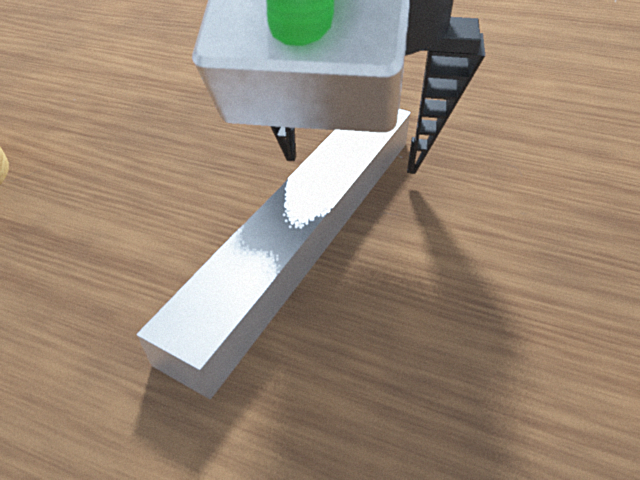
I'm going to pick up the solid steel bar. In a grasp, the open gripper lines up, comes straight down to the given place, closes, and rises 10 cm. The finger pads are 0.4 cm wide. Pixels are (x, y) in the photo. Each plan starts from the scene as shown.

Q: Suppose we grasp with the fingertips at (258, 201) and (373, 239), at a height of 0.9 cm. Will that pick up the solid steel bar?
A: Yes

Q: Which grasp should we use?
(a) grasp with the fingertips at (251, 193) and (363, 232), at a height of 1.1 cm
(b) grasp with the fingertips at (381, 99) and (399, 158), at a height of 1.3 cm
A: (a)

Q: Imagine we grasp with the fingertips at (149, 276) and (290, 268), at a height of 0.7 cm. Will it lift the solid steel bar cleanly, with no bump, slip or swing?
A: No

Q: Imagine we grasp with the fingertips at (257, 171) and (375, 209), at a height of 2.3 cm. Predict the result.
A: The fingers miss it, and close on air.

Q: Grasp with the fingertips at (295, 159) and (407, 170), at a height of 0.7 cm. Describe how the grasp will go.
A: It swings in the fingers, since they grip too far from its center of mass.

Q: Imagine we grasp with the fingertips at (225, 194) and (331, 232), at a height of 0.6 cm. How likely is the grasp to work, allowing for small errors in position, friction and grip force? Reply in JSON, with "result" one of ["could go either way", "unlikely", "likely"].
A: {"result": "could go either way"}
